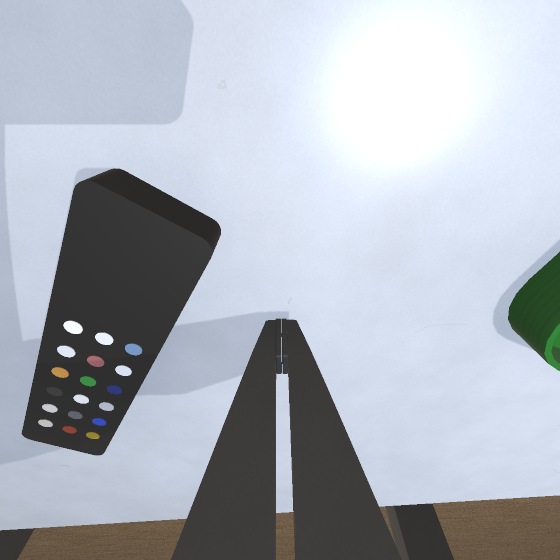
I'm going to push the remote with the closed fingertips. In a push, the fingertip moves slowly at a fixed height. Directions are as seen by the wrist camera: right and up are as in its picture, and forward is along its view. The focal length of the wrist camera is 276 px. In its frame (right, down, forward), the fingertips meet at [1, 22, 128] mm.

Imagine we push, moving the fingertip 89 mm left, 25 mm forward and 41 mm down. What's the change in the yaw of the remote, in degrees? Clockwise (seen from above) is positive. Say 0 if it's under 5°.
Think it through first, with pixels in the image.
The push goes from [281, 327] to [120, 392].
In the image, it goes mostly left.
The center of mass is at [104, 351]. Projected to the push's height, it's at [108, 345].
The push's line passes below the center of mass.
Pushing left, below the center of mass, turns it clockwise.
Answer: 11
